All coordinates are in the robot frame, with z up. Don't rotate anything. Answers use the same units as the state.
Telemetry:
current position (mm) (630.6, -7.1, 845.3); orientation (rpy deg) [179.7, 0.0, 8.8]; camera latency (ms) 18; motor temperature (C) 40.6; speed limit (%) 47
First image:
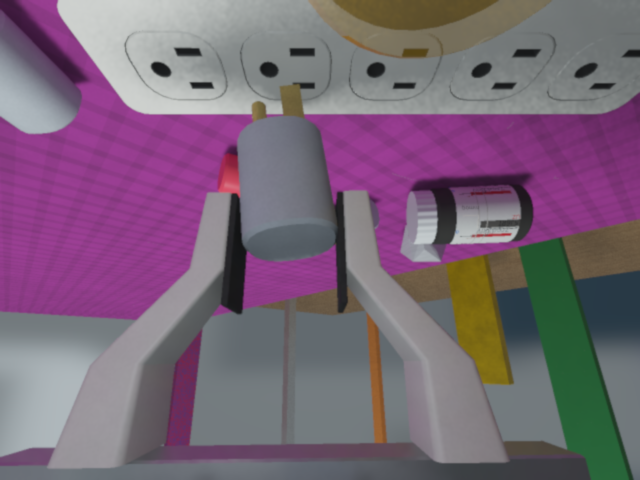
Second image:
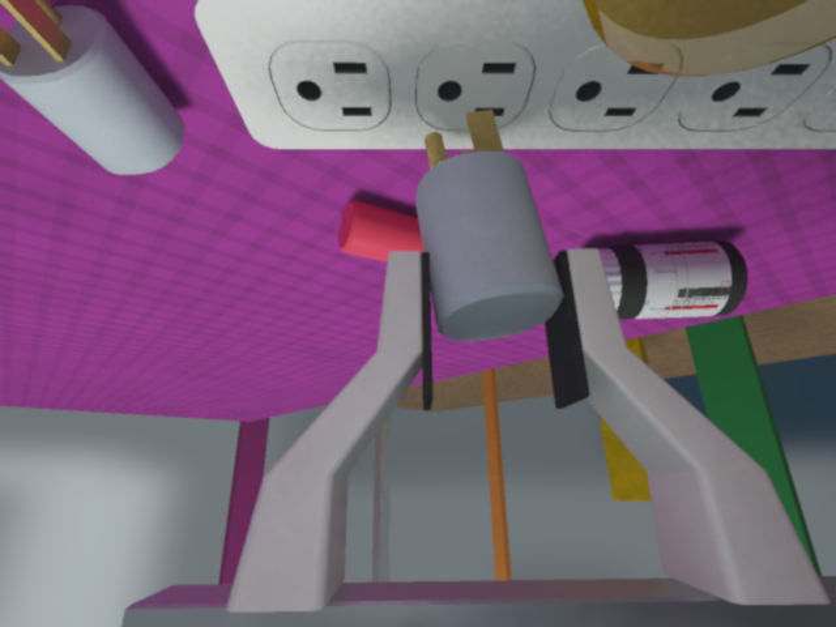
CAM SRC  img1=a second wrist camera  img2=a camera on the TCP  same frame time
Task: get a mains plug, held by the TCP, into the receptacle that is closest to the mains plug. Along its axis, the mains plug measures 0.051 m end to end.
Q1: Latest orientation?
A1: [179.7, 0.0, 8.8]

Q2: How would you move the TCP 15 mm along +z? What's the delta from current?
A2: (0.0, 0.0, 15.0)
